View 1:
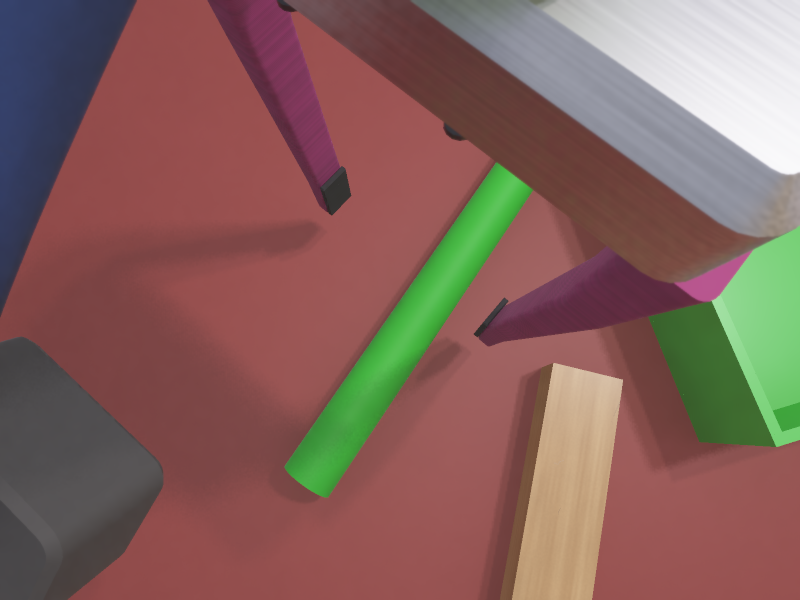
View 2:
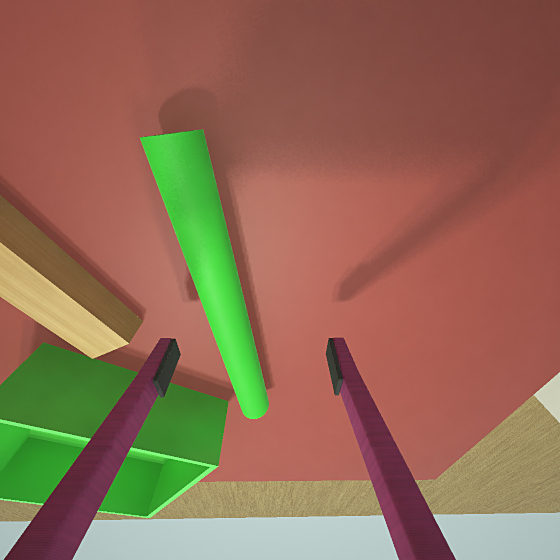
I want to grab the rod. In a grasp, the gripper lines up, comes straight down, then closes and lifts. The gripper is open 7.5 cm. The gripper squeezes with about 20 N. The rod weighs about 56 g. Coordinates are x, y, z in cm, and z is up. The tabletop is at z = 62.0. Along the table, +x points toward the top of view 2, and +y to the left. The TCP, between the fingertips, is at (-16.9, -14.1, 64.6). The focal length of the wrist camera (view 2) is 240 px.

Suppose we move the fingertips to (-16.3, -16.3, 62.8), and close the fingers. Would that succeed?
No.

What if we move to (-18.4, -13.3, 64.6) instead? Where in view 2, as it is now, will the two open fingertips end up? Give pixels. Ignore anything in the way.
(170, 364) and (309, 363)
